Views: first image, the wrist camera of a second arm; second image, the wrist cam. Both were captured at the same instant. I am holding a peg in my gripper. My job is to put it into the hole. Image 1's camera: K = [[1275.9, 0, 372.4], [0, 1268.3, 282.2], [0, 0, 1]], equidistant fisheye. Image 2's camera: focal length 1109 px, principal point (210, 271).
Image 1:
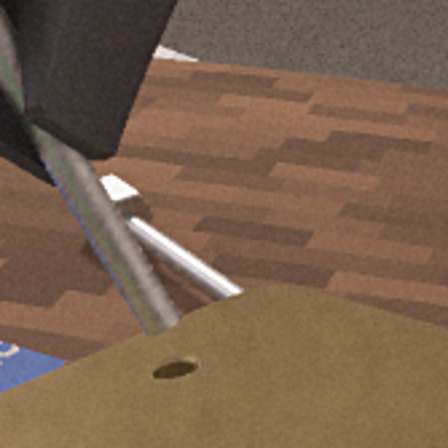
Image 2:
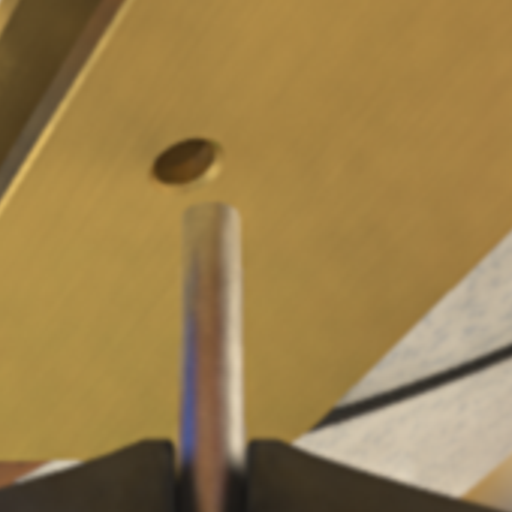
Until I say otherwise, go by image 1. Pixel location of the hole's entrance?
(174, 366)
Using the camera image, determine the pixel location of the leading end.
(164, 326)
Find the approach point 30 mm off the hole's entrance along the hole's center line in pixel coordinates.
(137, 182)
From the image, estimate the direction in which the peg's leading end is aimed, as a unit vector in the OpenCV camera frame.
[0.46, 0.85, 0.26]
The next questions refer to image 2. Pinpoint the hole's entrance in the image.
(186, 167)
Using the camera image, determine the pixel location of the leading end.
(210, 219)
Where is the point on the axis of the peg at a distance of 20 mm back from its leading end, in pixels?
(210, 392)
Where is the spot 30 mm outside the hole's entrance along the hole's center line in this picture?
(297, 399)
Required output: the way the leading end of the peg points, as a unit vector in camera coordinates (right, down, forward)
[0.00, -0.82, 0.57]
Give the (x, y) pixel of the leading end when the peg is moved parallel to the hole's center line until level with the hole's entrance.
(187, 170)
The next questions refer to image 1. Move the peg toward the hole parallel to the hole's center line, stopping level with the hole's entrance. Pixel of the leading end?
(173, 368)
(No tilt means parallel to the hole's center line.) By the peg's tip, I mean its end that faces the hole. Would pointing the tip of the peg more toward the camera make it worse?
Yes
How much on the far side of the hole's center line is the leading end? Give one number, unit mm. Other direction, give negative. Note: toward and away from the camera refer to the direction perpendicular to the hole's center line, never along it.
-0.6
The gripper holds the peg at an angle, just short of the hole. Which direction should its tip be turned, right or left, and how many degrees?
Left, 19 degrees
